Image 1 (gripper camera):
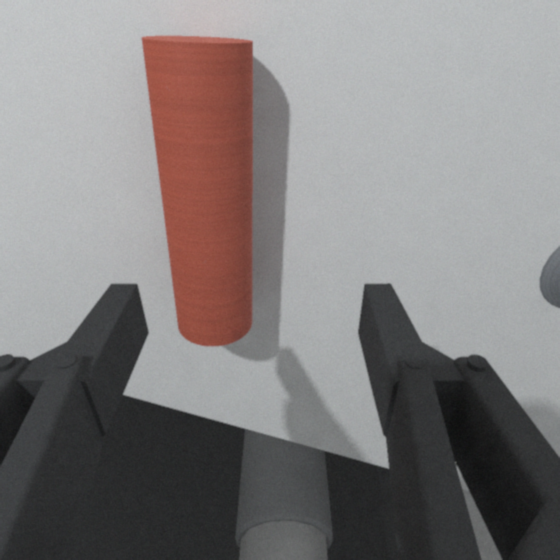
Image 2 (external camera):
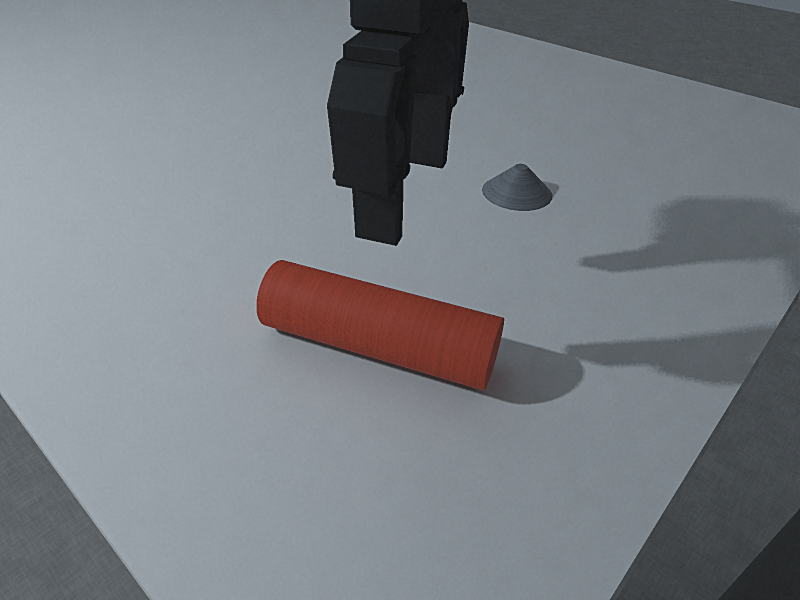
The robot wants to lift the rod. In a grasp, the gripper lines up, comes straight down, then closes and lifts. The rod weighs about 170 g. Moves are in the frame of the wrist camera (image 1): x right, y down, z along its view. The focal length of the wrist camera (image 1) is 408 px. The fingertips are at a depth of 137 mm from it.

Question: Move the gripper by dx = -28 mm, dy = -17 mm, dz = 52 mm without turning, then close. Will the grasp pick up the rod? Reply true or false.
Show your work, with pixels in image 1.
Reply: Open fingertips: (121, 264) and (278, 264)
Their height above the table: 40 mm
Way in: clear.
The fingers overlap it by 2 mm from their tips.
They meet a corner or a slope.
That's too steep for friction to hold.
Answer: false

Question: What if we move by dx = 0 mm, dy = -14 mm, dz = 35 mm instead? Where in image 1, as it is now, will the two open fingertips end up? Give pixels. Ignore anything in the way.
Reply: (171, 271) and (344, 271)

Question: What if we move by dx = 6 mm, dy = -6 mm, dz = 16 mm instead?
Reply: (174, 290) and (369, 290)

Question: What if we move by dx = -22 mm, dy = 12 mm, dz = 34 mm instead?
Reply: (118, 333) and (292, 333)

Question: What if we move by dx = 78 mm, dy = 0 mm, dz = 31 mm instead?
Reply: (357, 304) and (534, 304)

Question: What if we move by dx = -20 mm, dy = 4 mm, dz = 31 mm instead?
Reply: (120, 313) and (297, 313)

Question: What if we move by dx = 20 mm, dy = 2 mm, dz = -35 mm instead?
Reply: (175, 328) and (468, 328)

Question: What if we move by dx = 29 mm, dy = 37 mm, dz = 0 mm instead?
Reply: (231, 420) and (448, 420)

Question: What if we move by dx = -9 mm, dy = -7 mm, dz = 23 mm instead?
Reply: (140, 288) and (326, 288)
